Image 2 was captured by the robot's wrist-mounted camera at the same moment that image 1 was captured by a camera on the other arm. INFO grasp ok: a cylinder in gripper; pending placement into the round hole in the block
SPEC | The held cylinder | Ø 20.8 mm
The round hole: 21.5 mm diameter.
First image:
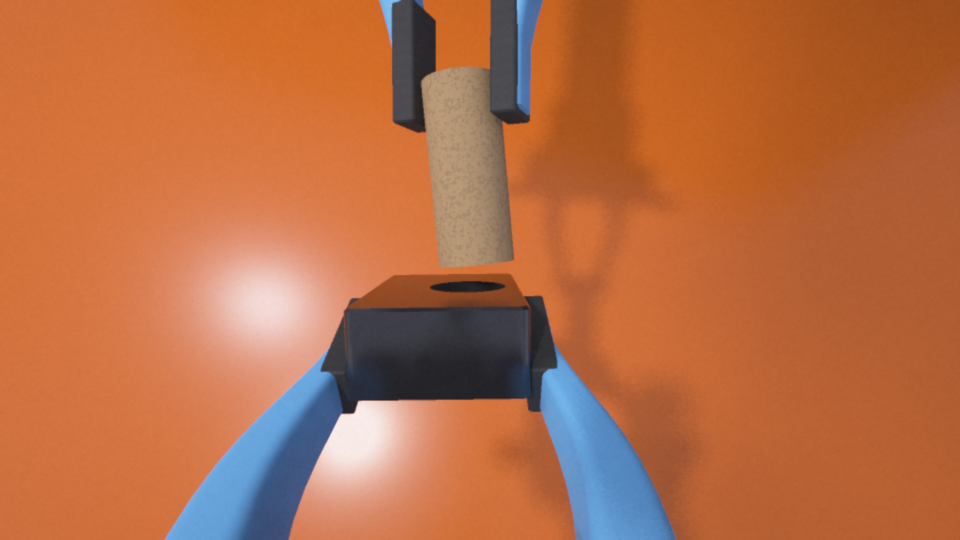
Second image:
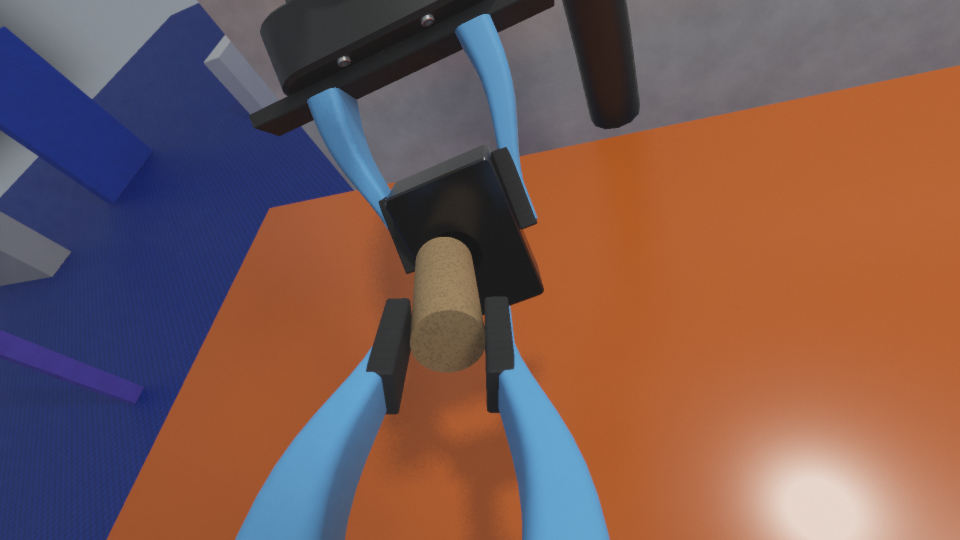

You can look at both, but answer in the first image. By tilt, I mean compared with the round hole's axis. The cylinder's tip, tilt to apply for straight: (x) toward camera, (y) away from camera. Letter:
y

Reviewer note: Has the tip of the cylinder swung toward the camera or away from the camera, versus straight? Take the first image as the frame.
The tip has swung 2° toward the camera.

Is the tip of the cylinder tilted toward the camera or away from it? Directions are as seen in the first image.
toward

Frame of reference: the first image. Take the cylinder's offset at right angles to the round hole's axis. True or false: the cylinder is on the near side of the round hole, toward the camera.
True

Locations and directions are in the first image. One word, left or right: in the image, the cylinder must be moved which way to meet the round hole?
left

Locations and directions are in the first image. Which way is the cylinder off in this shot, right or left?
It's off to the right.

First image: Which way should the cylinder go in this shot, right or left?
It should go left.

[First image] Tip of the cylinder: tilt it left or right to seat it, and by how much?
Left by 4°

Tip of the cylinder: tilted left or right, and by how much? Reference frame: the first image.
Right by 4°
